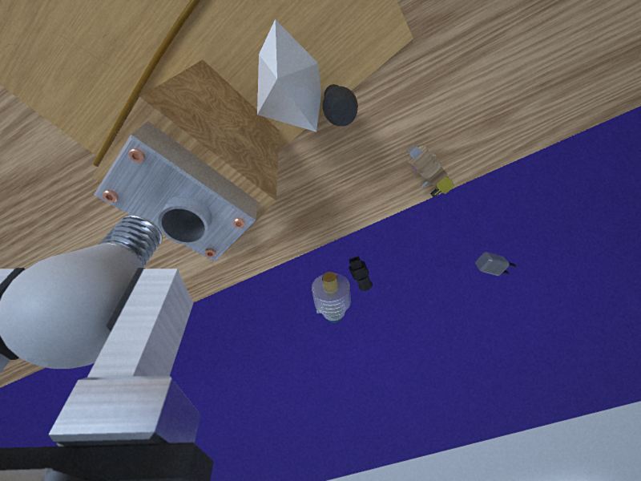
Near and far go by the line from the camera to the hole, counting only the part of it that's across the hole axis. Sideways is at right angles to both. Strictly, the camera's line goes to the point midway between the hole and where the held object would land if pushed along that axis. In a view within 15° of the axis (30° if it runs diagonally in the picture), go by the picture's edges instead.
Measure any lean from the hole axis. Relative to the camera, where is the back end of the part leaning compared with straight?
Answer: Away from the camera
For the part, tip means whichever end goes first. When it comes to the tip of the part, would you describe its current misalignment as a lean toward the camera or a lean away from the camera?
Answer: Toward
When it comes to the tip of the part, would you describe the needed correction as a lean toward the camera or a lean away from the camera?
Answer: Away
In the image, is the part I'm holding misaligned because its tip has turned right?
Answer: Yes
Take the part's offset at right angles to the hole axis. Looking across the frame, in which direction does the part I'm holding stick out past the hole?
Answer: To the left.
